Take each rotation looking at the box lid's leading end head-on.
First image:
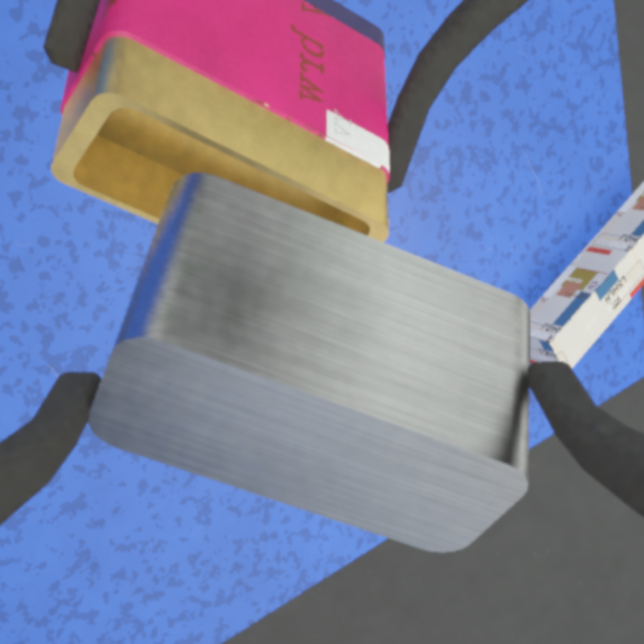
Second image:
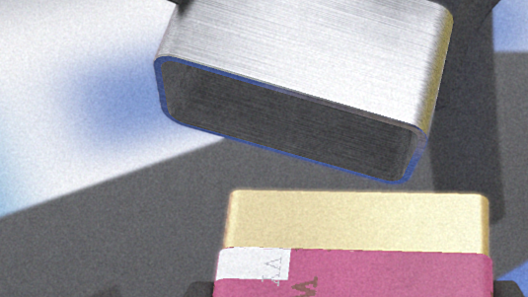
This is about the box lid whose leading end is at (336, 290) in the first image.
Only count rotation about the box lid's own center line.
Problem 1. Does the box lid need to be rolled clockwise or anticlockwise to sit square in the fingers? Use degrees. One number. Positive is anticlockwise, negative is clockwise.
-22
